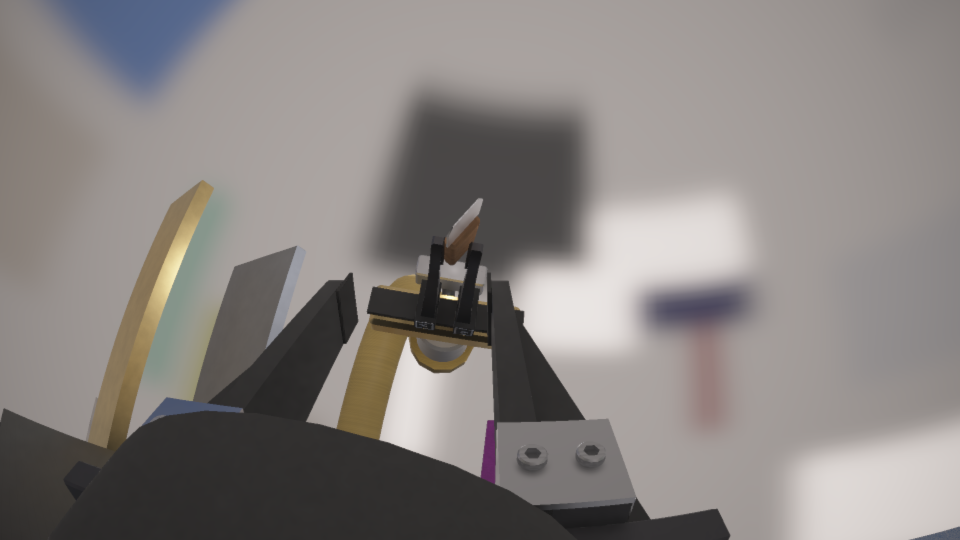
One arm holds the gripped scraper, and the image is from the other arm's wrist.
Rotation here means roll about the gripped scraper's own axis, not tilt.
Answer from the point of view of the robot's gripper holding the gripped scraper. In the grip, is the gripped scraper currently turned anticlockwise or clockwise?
anticlockwise
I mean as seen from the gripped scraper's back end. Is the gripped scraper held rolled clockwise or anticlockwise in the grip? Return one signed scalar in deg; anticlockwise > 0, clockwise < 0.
32
